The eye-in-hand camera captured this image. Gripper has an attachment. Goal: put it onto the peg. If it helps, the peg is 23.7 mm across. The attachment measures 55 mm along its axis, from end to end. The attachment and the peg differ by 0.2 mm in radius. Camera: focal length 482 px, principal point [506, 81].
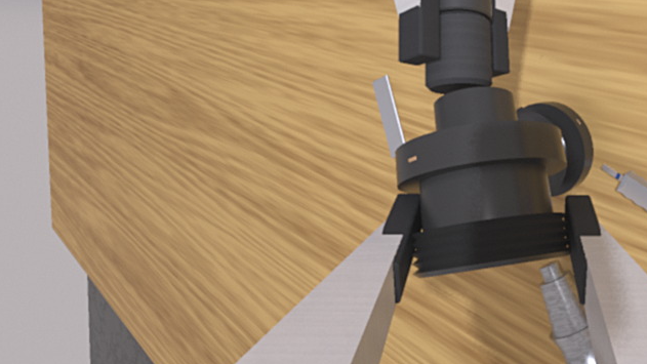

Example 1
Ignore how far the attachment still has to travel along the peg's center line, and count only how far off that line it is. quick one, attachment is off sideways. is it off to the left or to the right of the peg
to the right

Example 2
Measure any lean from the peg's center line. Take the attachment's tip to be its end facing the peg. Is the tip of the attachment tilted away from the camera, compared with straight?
Yes

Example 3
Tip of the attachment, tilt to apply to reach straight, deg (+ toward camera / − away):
8.3°

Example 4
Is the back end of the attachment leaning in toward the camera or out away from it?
toward

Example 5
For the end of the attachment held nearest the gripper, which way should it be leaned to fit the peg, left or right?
left

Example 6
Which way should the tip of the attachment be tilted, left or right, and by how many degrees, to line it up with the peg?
Right, 4.9 degrees
